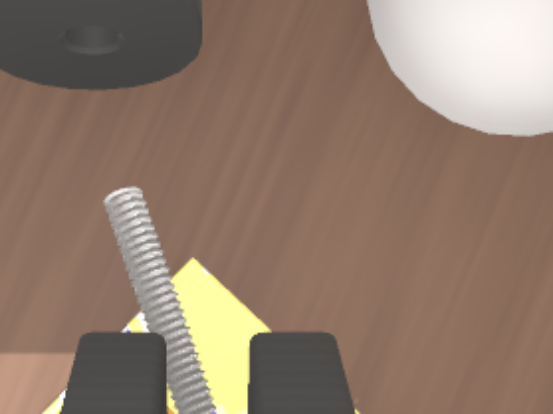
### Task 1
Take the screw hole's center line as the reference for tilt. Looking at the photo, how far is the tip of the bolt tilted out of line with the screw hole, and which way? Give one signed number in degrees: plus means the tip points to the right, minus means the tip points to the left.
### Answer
-17°
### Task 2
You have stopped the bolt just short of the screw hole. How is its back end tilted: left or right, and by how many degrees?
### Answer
Right, 17°
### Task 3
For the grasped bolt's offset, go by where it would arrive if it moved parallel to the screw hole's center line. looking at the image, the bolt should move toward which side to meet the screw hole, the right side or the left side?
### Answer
the left side
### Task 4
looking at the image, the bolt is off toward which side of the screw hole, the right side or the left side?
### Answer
the right side
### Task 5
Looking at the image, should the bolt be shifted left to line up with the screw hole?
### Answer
Yes
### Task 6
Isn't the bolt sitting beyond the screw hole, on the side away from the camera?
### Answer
Yes
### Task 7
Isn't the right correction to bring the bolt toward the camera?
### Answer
Yes
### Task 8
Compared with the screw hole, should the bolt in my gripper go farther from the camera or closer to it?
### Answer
It should go closer to the camera.
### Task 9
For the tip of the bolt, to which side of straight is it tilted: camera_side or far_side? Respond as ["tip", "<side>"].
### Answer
["tip", "far_side"]
